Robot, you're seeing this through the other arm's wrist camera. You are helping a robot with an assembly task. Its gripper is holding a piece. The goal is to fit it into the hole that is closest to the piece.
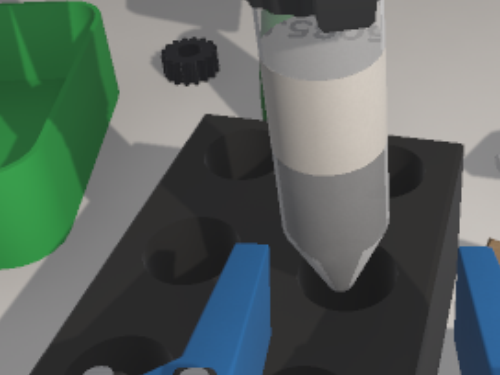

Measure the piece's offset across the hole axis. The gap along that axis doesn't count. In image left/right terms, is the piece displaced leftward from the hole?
Yes
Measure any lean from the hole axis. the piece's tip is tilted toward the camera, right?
no
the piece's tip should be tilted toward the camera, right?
yes
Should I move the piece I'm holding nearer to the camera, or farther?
I should move it farther.
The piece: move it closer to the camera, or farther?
Farther
